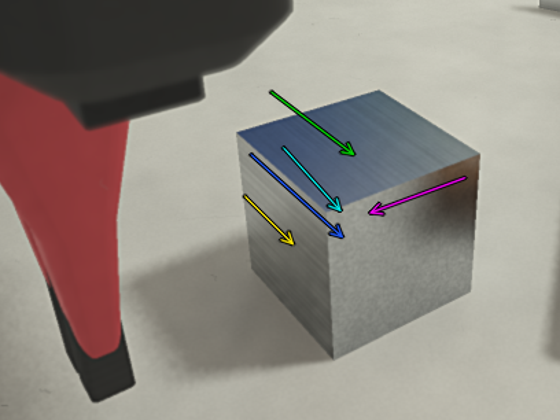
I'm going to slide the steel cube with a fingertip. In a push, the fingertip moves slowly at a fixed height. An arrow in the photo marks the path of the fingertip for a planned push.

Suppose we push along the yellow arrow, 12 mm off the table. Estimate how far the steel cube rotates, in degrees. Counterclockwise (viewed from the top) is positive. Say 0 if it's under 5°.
28
